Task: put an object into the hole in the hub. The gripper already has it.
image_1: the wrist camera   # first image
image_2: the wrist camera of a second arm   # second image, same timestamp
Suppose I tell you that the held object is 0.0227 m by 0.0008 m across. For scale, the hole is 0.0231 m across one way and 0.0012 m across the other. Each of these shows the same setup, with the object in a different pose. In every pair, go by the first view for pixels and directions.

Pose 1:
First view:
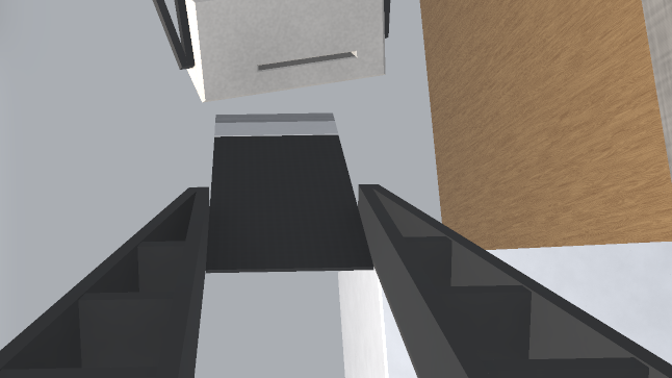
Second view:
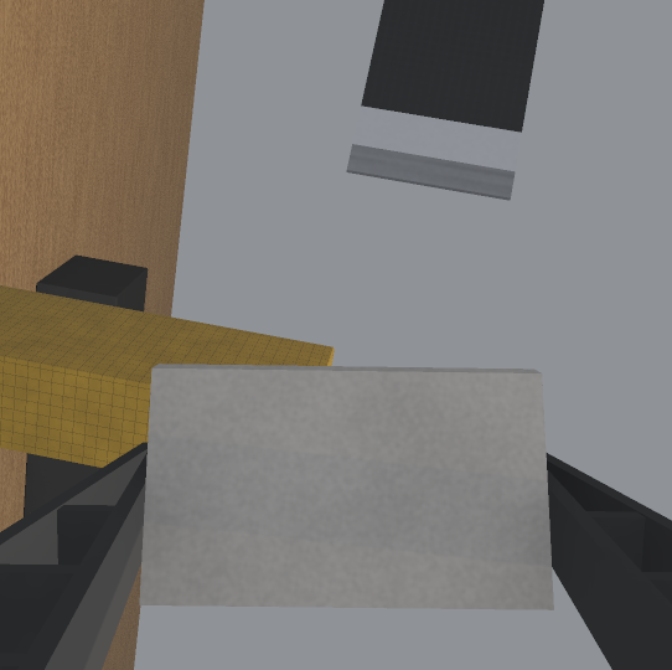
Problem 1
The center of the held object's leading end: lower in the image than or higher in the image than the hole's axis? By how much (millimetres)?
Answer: lower, 0.8 mm
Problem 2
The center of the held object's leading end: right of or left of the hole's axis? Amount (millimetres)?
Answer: left, 15.0 mm
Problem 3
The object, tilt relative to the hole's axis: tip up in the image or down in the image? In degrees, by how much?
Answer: up, 1°
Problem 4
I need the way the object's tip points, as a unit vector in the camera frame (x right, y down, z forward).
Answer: [-0.01, -0.37, 0.93]
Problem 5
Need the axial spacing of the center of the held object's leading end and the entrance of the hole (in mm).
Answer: 29.6 mm

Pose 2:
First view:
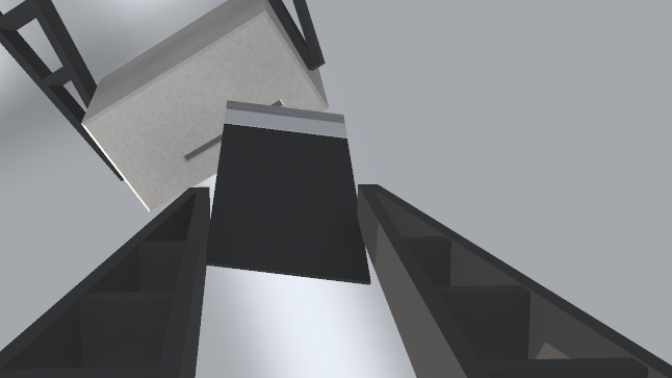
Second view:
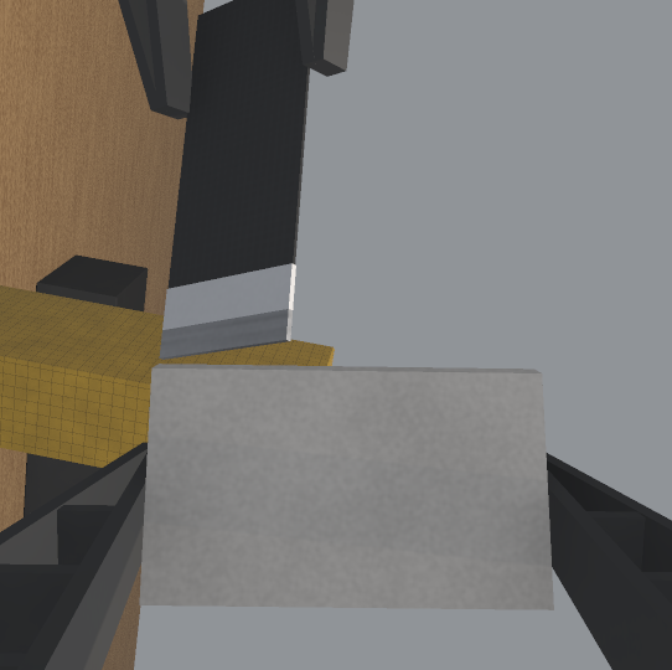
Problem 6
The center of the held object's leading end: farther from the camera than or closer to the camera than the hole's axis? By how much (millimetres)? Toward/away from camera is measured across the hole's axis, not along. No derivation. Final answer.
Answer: closer, 6.6 mm
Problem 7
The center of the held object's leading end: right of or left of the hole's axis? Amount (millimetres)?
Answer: right, 10.6 mm
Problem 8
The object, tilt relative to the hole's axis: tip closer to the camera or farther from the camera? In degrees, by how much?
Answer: closer, 2°
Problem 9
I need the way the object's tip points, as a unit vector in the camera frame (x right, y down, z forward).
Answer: [0.03, -0.40, 0.92]
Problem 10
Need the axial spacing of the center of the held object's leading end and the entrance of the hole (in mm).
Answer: 5.8 mm
